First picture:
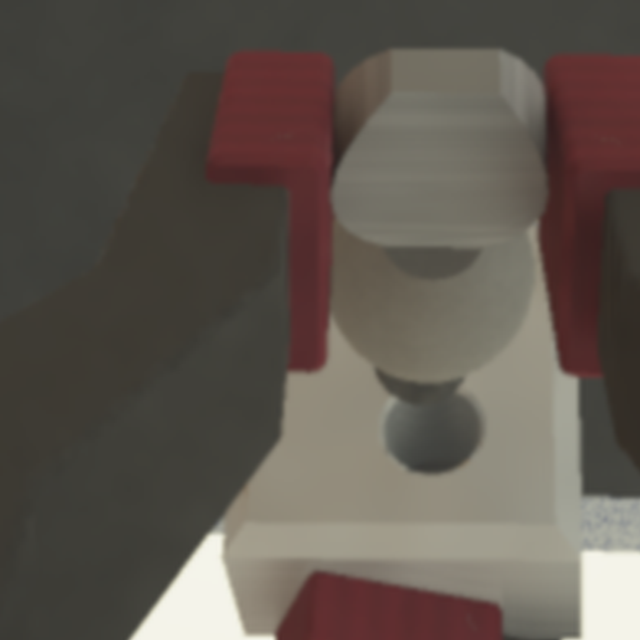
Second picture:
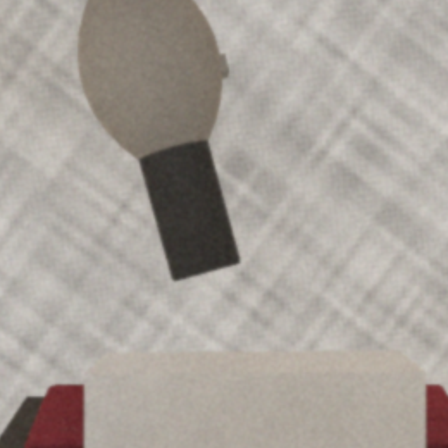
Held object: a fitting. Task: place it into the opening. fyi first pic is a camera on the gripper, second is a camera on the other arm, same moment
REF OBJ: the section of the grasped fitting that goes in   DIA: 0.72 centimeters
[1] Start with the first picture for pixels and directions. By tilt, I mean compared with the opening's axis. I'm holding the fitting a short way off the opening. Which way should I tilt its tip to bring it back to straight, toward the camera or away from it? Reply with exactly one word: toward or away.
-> toward

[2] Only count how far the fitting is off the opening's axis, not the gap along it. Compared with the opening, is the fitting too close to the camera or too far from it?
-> Too far

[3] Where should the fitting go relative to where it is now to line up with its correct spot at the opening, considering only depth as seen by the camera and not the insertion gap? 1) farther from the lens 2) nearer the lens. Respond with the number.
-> 2

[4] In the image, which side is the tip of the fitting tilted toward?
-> Left

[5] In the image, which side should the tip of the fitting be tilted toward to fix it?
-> Right

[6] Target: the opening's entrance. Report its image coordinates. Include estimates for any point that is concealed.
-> (432, 426)

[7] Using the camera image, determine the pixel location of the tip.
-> (420, 358)

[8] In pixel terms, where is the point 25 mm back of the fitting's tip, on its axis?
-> (430, 251)

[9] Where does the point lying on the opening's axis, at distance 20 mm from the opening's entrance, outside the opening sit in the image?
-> (416, 284)

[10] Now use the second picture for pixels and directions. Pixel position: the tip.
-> (207, 272)

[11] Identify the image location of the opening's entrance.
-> (196, 353)

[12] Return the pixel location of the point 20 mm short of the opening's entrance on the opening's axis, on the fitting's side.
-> (194, 153)

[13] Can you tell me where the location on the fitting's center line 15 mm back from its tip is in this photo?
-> (166, 125)

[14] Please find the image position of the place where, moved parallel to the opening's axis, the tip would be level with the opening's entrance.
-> (207, 353)

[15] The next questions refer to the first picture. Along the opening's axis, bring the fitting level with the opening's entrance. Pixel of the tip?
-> (426, 413)

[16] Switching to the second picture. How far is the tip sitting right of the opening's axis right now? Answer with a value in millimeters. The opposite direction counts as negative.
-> +1.2
